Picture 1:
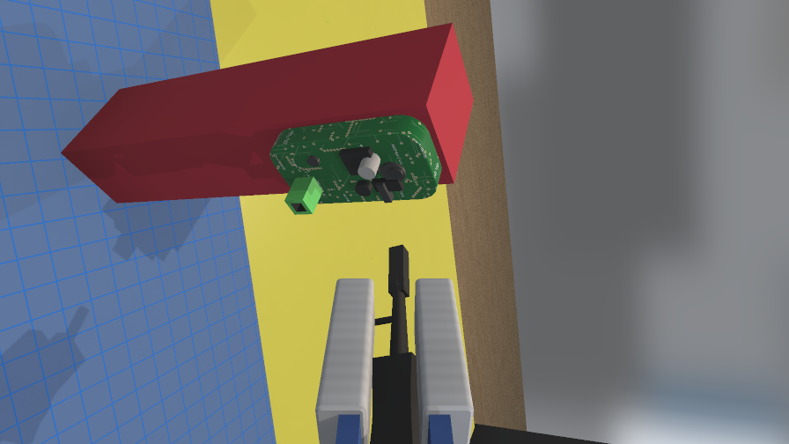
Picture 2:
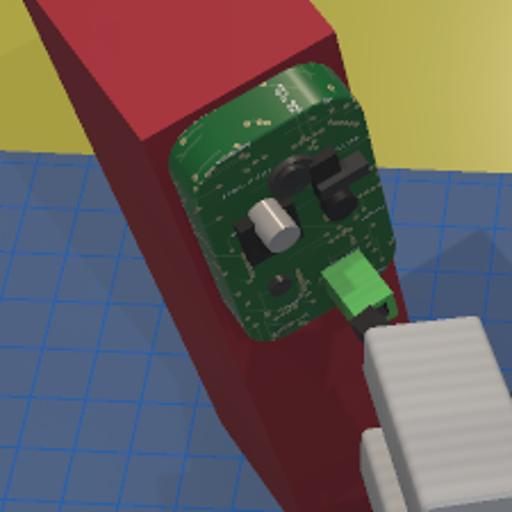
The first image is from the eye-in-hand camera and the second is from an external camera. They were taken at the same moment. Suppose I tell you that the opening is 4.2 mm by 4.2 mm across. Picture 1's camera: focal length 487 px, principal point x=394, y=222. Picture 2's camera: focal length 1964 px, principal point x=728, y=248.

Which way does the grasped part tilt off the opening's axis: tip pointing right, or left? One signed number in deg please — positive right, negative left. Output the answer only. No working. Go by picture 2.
-8
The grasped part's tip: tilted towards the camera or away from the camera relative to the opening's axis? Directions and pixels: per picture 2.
Away
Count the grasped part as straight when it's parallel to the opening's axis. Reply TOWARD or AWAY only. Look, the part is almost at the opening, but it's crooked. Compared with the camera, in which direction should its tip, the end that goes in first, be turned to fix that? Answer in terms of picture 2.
TOWARD
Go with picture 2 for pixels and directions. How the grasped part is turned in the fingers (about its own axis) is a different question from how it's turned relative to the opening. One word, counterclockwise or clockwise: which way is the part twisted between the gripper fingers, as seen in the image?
counterclockwise
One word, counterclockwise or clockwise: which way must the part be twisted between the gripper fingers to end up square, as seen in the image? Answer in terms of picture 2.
clockwise
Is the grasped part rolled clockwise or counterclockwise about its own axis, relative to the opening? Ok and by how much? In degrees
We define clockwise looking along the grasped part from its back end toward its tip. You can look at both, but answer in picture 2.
Can't tell exactly from this view: somewhere between 9 degrees clockwise and 19 degrees counterclockwise. A closer look or another angle would help.
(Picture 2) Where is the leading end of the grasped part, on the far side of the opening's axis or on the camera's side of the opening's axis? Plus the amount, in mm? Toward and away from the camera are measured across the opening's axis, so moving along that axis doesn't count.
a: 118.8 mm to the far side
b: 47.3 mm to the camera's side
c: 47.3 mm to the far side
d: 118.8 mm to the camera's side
b
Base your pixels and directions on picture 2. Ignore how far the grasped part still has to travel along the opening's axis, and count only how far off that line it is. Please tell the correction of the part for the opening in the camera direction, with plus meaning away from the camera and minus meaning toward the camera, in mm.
+47.3 mm
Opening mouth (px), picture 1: x=298, y=207
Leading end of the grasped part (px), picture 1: x=398, y=249
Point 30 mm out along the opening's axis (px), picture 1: x=261, y=285
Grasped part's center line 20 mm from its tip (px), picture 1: x=399, y=326
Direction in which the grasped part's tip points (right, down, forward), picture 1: [0.00, -0.81, 0.59]
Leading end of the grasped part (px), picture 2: x=363, y=320
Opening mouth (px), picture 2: x=376, y=315
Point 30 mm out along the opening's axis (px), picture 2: x=481, y=449
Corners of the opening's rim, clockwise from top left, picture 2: x=363, y=315, x=386, y=301, x=389, y=314, x=367, y=328
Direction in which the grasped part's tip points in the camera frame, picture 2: [-0.67, -0.50, 0.55]
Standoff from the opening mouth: 24.9 mm
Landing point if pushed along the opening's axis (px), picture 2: x=267, y=196
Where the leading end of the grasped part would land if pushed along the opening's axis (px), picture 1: x=420, y=175
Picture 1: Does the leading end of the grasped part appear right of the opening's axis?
Yes
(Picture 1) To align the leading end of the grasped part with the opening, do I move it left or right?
Left
